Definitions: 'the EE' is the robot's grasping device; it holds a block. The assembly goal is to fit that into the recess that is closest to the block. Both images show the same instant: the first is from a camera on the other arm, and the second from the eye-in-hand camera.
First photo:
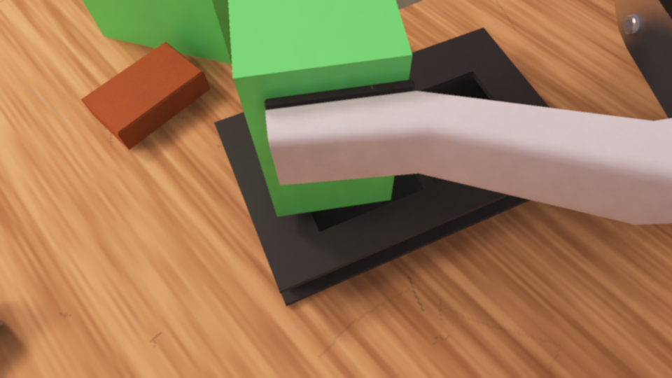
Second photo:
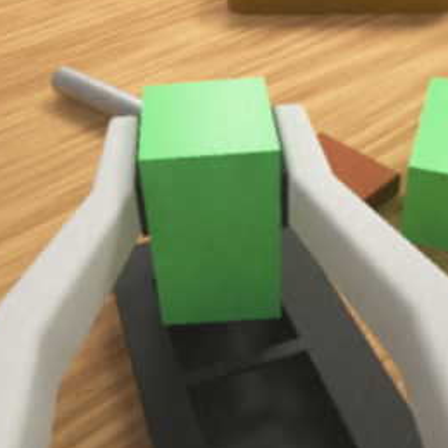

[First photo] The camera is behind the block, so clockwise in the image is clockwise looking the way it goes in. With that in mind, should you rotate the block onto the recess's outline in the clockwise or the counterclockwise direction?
Rotate it in the counterclockwise direction.
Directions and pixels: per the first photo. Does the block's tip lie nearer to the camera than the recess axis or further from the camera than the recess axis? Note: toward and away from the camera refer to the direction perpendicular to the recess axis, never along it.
Nearer
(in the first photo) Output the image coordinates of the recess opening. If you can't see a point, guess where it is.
(349, 165)
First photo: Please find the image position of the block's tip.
(326, 160)
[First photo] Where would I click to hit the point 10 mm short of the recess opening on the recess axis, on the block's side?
(348, 146)
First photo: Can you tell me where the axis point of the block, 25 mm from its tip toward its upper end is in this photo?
(321, 104)
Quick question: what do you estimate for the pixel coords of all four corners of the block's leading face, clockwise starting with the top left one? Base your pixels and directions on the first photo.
(267, 123), (370, 110), (390, 199), (277, 216)
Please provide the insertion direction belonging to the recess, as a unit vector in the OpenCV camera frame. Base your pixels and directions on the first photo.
[0.02, 0.48, 0.88]
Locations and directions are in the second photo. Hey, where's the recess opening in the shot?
(222, 307)
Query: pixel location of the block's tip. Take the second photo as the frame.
(218, 275)
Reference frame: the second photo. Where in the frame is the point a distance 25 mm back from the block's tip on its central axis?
(213, 208)
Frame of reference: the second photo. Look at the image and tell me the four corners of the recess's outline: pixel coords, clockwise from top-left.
(152, 279), (255, 251), (300, 337), (181, 373)
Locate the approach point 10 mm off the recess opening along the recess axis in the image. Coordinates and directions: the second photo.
(220, 281)
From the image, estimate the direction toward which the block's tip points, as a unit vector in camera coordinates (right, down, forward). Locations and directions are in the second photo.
[0.09, 0.85, 0.52]
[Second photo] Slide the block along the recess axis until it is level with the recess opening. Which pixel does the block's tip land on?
(219, 288)
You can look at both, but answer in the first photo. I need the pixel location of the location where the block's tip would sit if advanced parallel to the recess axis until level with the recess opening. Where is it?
(327, 169)
